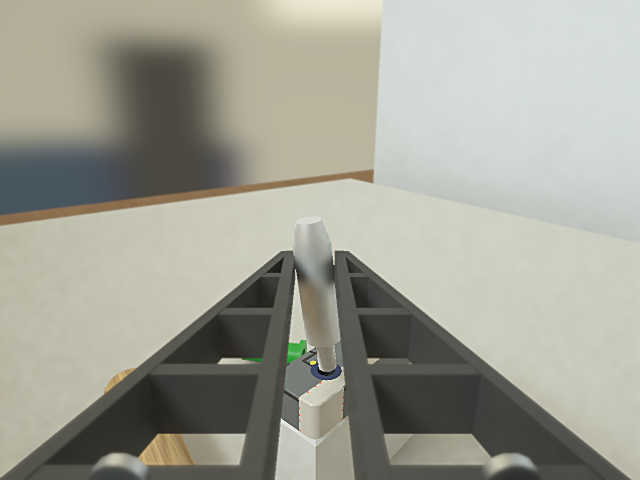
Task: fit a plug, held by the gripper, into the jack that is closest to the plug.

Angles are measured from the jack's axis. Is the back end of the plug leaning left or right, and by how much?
Left, 7°

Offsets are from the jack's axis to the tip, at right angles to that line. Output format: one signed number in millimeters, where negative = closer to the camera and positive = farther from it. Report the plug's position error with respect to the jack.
-7.7
